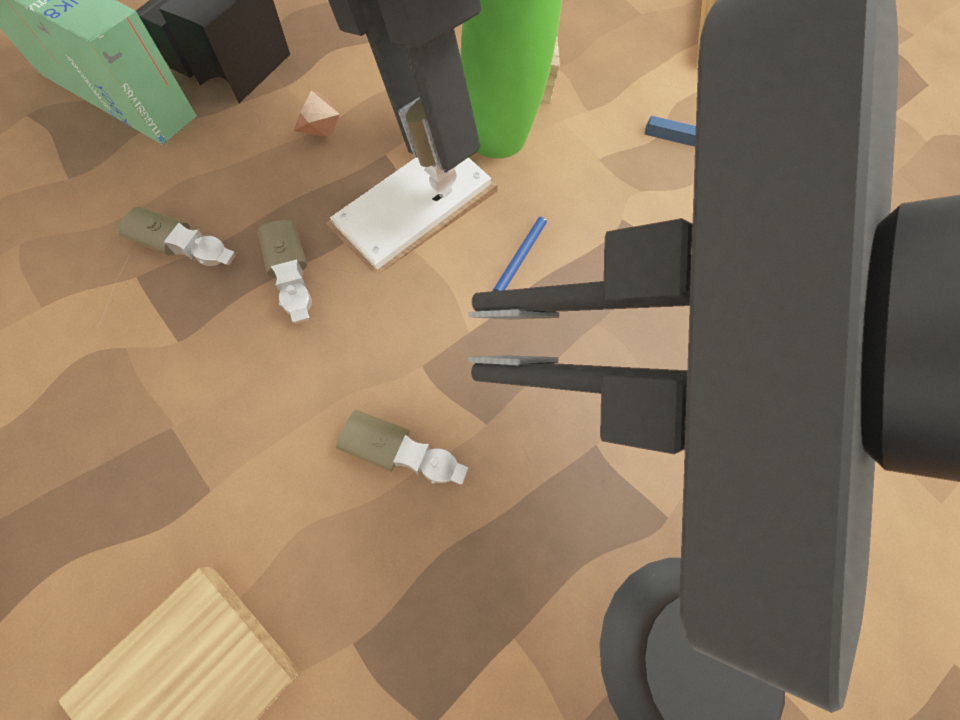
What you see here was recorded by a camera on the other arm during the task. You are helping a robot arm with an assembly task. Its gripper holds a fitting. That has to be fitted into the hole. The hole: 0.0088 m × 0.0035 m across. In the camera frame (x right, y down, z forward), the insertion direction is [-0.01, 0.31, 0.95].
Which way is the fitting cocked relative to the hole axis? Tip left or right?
Right
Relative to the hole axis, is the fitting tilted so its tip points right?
Yes
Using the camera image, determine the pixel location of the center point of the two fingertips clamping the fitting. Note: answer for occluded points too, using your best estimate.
(444, 151)
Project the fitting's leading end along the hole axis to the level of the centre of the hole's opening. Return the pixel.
(447, 194)
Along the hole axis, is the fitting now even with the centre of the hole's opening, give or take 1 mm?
Yes
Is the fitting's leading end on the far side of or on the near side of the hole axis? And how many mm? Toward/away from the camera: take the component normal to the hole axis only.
Far side, 1 mm
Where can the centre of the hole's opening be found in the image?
(439, 196)
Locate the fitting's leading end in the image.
(446, 193)
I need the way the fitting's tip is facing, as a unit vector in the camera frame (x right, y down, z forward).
[0.11, 0.28, 0.95]
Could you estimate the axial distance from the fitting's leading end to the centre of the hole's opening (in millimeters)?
1 mm
